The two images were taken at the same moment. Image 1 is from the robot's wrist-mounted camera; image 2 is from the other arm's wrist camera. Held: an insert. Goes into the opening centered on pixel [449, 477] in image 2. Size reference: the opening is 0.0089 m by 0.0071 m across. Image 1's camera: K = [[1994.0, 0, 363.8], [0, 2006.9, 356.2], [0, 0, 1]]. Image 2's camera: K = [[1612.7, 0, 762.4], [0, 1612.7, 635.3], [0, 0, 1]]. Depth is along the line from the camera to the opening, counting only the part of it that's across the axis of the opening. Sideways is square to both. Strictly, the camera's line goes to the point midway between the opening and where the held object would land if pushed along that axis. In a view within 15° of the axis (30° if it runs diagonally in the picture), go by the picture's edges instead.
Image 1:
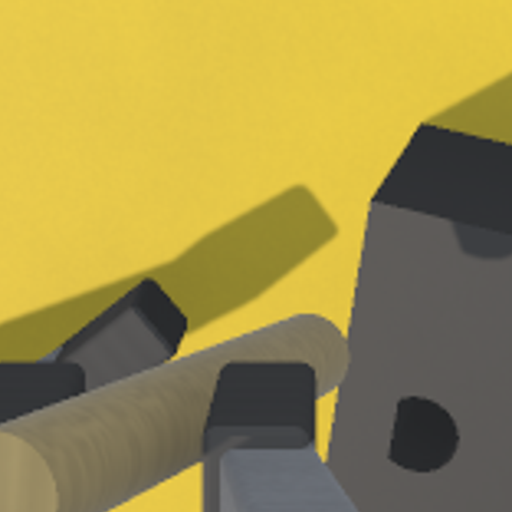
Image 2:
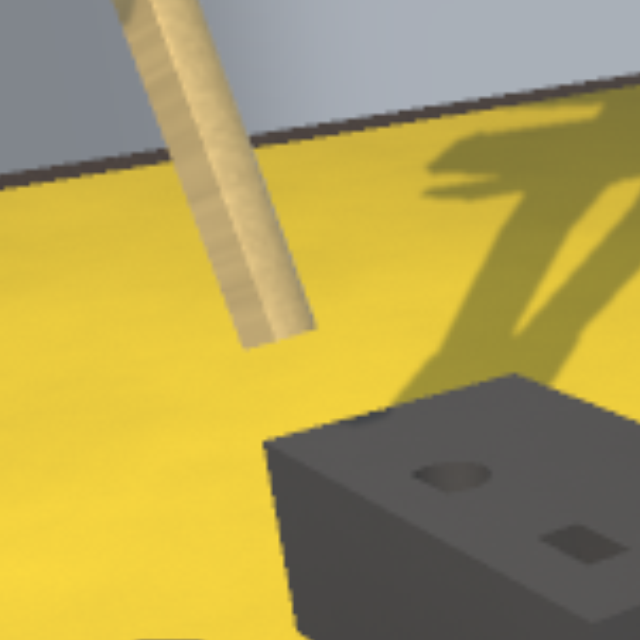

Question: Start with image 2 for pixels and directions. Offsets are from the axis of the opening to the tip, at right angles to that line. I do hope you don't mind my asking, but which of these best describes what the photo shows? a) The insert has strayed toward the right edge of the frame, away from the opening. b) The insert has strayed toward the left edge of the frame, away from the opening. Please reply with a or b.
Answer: b

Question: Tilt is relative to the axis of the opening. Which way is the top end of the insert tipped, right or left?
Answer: It's tipped left.

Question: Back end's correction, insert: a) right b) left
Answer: a

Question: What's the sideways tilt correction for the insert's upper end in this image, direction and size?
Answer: Right, 11°

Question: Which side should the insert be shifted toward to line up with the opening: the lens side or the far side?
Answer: the lens side

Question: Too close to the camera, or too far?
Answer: Too far.

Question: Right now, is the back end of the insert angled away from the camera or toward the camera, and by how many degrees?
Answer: Away from the camera, 14 degrees

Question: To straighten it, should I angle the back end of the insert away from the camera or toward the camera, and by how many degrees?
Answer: Toward the camera, 14 degrees

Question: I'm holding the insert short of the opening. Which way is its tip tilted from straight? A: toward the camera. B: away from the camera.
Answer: A
